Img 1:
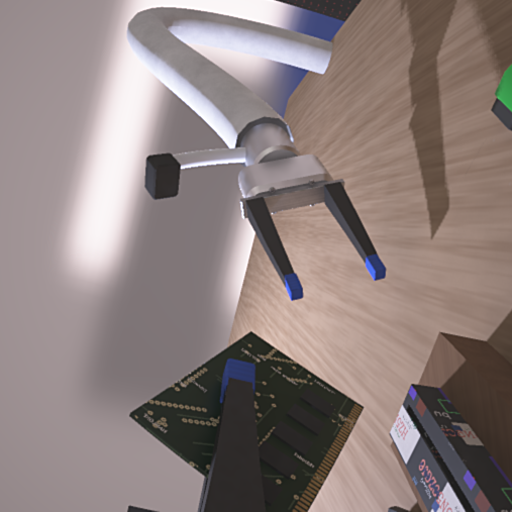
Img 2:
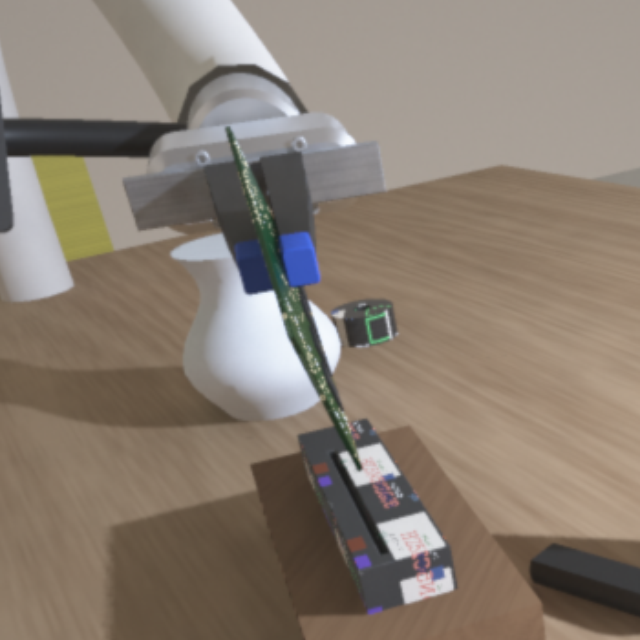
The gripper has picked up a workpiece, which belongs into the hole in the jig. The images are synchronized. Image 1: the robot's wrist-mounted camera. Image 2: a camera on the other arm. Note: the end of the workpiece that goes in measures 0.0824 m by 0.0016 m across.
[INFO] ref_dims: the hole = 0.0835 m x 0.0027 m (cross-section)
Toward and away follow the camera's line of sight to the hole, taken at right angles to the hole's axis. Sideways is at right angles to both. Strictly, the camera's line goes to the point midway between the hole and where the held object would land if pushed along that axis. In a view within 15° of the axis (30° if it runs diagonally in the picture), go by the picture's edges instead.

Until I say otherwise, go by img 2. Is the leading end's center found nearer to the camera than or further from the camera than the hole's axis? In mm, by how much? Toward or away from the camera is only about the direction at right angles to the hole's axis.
2 mm further

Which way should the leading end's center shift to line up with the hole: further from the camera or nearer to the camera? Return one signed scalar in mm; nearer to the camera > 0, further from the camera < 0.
+2

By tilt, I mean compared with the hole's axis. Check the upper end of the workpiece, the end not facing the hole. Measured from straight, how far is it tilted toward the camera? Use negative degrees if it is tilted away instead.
29°

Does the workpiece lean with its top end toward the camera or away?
toward

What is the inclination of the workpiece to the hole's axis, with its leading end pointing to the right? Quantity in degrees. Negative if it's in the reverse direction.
+9

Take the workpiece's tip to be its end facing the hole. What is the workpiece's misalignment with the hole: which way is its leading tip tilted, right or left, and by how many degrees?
Right, 9 degrees

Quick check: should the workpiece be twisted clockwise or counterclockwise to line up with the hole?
counterclockwise
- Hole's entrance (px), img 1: (442, 465)
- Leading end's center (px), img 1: (335, 460)
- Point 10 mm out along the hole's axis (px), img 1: (420, 464)
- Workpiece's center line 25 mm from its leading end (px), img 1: (275, 419)
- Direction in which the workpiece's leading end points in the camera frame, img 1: [0.81, 0.52, -0.28]
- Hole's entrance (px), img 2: (355, 496)
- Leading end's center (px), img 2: (327, 368)
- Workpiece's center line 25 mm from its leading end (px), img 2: (300, 312)
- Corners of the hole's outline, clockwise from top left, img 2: (328, 452), (335, 450), (388, 550), (379, 553)
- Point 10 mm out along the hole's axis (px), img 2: (349, 469)
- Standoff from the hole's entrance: 43 mm
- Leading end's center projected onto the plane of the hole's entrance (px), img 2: (356, 493)
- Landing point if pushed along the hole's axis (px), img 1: (443, 470)

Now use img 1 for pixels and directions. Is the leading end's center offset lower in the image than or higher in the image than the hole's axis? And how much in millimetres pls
2 mm lower
